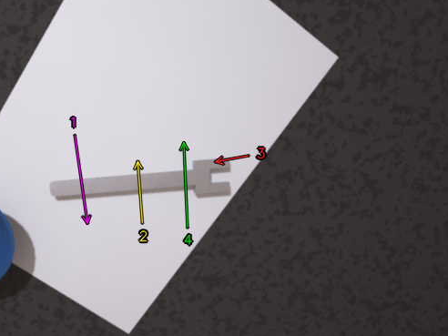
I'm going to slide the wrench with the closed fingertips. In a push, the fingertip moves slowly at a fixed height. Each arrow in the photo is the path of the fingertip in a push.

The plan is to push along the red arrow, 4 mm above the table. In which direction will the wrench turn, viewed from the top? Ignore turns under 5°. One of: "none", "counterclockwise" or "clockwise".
none
